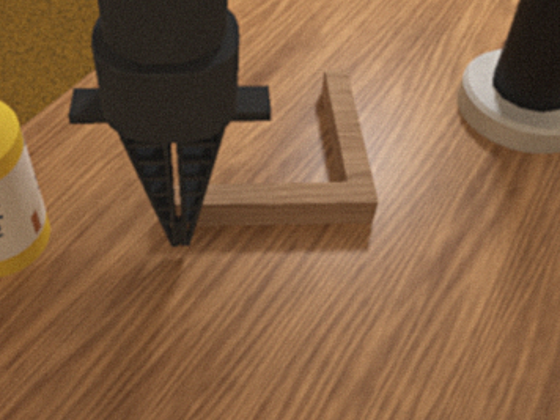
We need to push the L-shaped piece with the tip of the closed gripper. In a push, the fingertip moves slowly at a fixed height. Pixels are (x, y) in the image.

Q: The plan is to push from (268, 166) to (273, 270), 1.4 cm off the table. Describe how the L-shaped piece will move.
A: It slides, and turns counterclockwise by about 20° (seen from above).
